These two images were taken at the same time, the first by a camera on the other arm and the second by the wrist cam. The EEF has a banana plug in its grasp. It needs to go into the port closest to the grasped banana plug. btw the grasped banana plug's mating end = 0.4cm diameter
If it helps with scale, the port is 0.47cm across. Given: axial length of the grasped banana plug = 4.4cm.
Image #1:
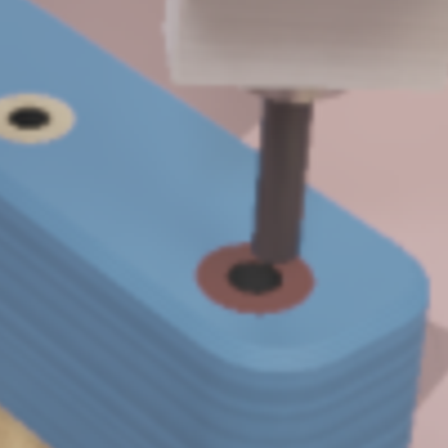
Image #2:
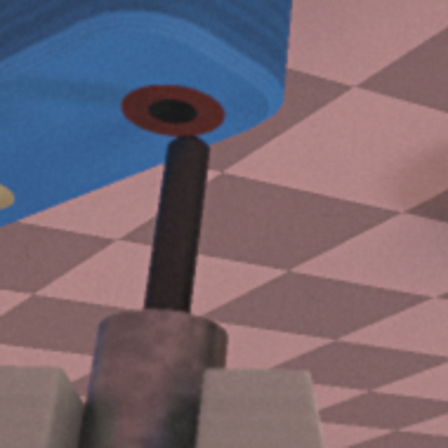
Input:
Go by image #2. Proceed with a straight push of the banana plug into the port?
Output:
Not yet. Move the banana plug 1.9 mm to the left and 1.6 mm away from the viewer. Then push it straight in.
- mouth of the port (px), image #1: (255, 278)
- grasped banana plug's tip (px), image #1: (275, 255)
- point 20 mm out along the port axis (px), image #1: (271, 70)
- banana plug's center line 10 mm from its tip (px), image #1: (284, 151)
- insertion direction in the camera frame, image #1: [-0.07, 0.82, 0.57]
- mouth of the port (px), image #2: (173, 111)
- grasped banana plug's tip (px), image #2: (189, 142)
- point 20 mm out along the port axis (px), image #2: (143, 316)
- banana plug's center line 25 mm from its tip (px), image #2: (152, 419)
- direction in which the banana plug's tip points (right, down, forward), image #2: [0.02, -0.79, 0.61]
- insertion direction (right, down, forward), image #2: [0.02, -0.79, 0.61]
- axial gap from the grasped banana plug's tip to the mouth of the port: 3.9 mm
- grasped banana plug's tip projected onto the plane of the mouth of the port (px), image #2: (194, 105)
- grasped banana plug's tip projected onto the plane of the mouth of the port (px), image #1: (271, 294)
